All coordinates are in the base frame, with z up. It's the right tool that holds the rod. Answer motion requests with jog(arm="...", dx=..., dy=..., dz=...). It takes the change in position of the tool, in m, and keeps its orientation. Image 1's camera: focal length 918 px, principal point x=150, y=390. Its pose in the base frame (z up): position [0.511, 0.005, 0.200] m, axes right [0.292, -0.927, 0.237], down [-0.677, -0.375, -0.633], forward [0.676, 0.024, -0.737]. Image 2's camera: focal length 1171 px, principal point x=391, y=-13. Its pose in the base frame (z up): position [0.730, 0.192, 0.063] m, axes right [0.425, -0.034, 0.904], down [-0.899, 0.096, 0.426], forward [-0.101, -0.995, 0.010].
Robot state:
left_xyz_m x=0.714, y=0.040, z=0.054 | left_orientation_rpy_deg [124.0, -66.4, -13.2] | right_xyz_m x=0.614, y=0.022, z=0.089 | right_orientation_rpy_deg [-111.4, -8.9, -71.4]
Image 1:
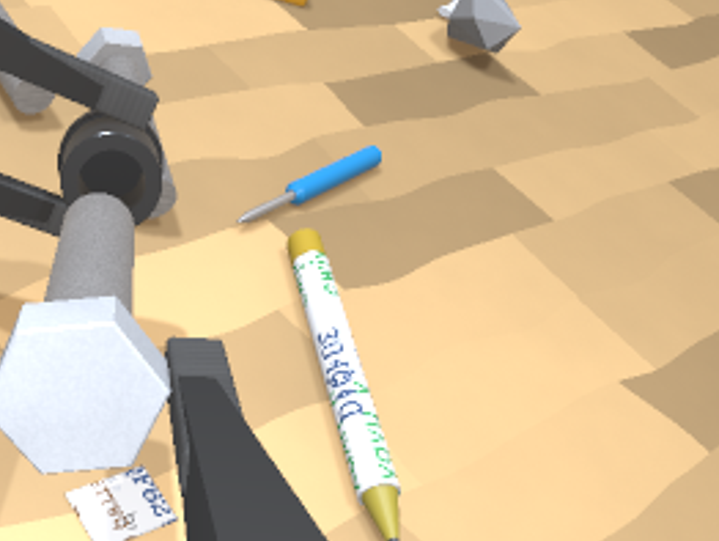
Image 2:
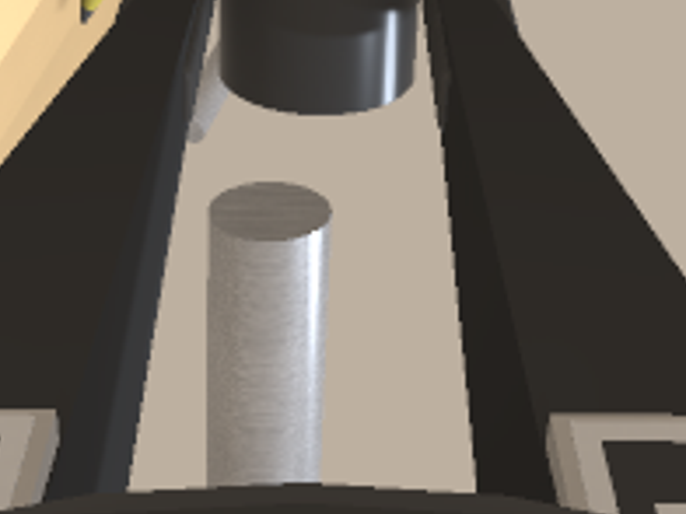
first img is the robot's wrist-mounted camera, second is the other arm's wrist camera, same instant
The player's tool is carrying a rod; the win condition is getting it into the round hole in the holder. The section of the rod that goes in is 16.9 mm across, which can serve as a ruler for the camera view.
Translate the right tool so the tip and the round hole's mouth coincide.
jog(arm="right", dx=0.021, dy=0.003, dz=-0.002)

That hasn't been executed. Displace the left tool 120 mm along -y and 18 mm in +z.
jog(arm="left", dx=0.000, dy=-0.120, dz=0.018)
